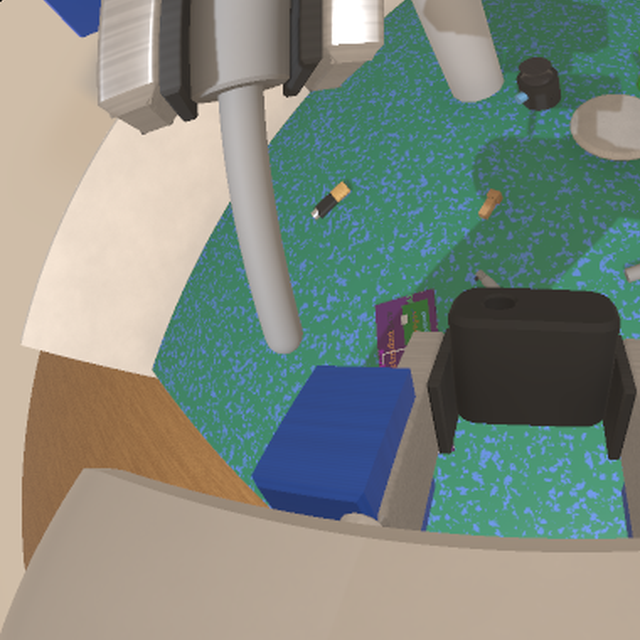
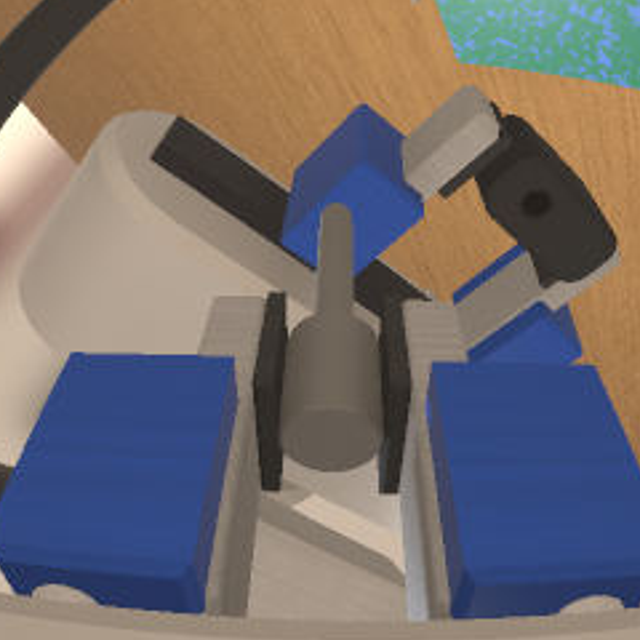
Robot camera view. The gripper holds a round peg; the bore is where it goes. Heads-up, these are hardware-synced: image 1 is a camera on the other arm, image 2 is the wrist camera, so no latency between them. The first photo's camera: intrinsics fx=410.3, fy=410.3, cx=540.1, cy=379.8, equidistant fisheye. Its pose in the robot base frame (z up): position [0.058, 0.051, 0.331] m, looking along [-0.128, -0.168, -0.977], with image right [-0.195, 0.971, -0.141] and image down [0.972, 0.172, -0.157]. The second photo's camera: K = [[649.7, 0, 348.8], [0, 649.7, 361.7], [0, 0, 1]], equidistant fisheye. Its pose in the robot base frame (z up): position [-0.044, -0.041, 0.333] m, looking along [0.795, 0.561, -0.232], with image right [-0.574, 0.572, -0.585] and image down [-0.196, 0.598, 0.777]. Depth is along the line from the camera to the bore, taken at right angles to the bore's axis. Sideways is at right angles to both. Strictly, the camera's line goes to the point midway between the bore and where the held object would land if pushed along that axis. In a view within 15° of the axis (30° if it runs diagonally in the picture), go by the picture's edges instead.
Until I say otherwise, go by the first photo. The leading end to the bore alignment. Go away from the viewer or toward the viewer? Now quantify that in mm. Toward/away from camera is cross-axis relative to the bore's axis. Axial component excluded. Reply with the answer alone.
away, 13.7 mm

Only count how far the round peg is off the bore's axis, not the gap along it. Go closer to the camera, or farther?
Farther.

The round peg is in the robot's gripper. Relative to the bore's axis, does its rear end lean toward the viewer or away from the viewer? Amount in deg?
0°
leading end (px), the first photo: (289, 350)
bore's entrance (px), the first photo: (499, 301)
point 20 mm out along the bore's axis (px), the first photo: (499, 194)
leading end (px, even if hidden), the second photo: (336, 211)
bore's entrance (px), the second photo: (537, 205)
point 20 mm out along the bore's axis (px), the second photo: (564, 264)
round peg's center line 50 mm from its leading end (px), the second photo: (331, 419)
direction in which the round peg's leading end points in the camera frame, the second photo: [0.00, -0.68, 0.73]
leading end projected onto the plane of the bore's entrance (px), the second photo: (336, 199)
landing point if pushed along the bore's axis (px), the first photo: (296, 374)
